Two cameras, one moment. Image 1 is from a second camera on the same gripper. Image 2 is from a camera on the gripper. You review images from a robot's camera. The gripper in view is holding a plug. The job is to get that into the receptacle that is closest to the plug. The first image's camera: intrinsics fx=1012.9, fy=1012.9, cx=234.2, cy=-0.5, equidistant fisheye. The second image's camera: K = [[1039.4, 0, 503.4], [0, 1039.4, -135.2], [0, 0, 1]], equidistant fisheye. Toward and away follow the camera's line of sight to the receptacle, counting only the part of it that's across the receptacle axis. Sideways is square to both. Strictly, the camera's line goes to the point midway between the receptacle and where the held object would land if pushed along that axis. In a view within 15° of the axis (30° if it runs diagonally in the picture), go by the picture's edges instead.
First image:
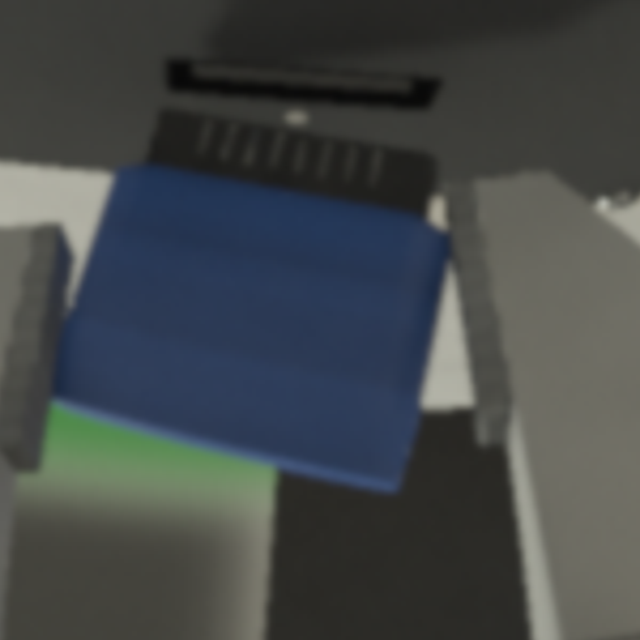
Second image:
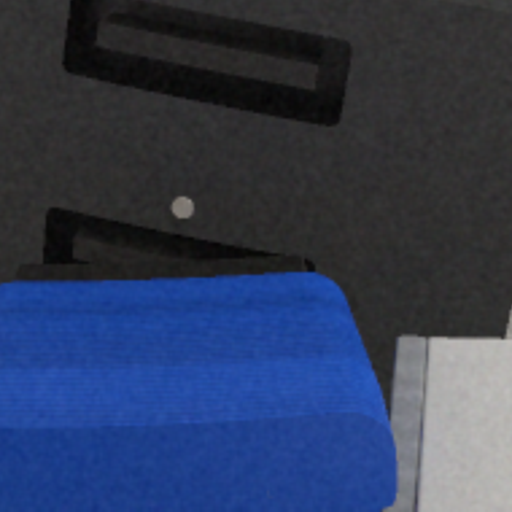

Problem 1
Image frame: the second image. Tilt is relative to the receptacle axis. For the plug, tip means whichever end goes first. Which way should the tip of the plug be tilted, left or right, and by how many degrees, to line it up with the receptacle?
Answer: Right, 10 degrees
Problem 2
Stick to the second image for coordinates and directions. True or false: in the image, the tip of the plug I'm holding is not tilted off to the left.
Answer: False
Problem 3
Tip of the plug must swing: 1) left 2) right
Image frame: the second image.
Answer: 2
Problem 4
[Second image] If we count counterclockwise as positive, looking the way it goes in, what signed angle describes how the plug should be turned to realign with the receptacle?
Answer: -11°
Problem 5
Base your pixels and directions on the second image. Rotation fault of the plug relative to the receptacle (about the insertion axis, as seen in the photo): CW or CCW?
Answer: CCW
